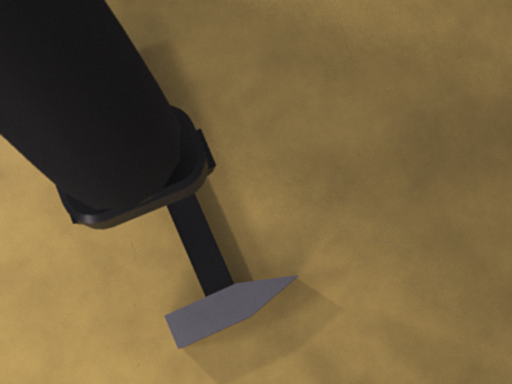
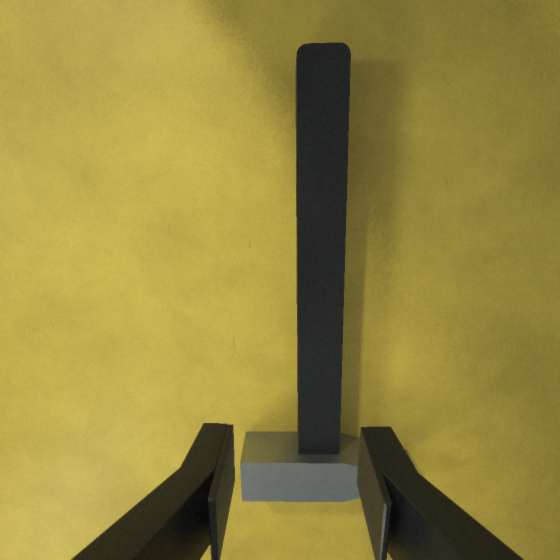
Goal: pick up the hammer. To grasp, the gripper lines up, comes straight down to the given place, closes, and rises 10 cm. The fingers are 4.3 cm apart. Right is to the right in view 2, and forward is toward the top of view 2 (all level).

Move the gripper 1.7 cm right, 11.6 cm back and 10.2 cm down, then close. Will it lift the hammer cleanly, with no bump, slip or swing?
No.

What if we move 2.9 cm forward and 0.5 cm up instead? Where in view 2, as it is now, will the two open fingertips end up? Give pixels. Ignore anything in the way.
[229, 383] and [366, 386]

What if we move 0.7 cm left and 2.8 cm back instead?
[219, 517] and [336, 520]
